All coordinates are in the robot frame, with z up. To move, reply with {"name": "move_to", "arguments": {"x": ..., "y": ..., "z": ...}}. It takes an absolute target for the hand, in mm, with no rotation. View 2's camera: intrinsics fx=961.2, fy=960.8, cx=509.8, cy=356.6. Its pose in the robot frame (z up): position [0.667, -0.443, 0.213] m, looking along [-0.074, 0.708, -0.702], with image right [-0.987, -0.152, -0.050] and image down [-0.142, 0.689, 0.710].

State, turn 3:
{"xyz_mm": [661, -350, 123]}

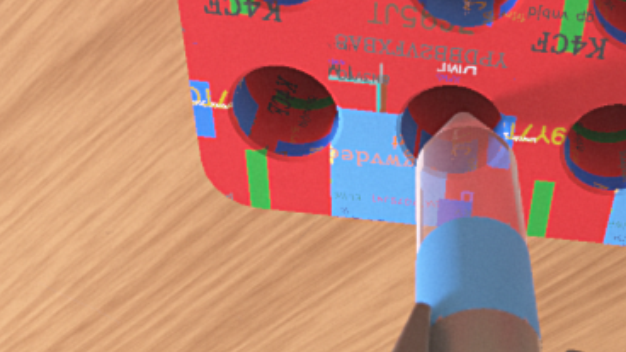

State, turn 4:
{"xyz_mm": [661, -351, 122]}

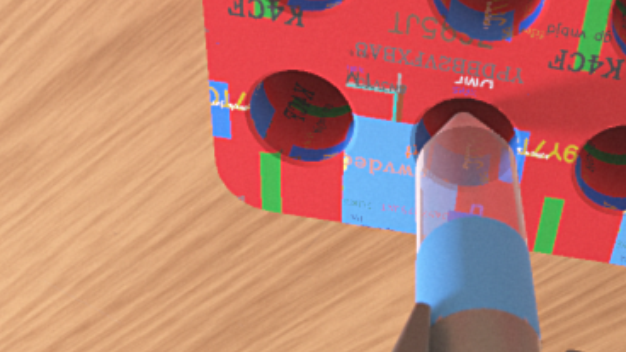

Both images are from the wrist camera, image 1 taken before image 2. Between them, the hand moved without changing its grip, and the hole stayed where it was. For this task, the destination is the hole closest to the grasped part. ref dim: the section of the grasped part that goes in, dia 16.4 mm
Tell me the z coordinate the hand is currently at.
122 mm
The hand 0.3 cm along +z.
{"name": "move_to", "arguments": {"x": 661, "y": -351, "z": 125}}
